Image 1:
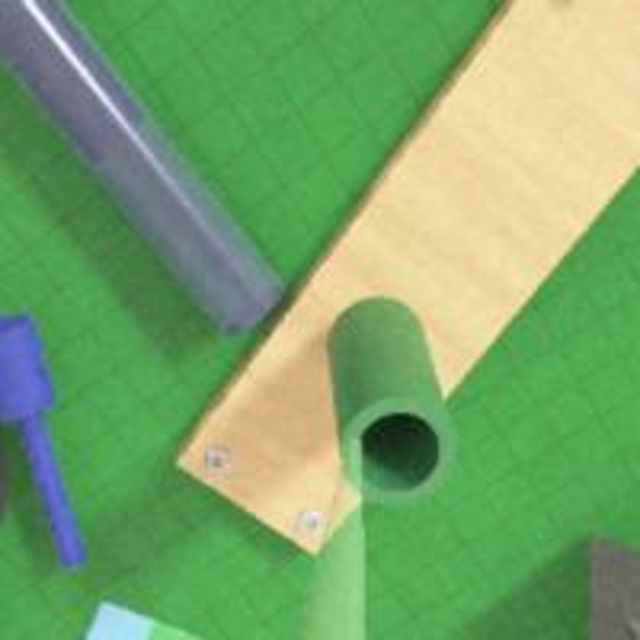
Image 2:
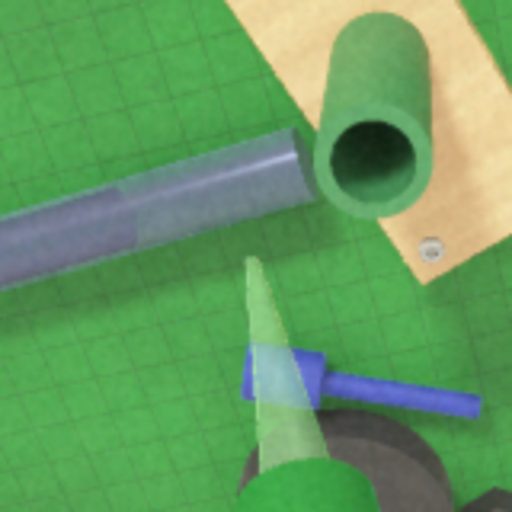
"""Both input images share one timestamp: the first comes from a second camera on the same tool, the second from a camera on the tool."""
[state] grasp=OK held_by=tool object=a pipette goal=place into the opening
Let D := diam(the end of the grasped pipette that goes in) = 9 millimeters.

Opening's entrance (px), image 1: [398, 452]
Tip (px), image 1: [354, 443]
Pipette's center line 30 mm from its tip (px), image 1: [334, 607]
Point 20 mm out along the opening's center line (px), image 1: [409, 510]
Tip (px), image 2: [252, 262]
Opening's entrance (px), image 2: [373, 162]
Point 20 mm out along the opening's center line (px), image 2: [369, 216]
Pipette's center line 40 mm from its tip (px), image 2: [297, 474]
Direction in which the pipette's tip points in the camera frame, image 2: [-0.20, -0.73, 0.65]
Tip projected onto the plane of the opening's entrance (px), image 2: [269, 183]
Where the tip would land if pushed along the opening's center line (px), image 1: [343, 368]
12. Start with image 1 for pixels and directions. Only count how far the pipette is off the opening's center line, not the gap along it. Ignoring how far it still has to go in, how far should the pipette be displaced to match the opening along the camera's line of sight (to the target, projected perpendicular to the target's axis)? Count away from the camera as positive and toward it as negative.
+14.6 mm
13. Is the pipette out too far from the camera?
No
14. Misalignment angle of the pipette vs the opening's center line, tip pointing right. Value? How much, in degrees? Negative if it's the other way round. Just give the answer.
+10
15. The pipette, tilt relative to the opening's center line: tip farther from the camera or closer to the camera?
Closer
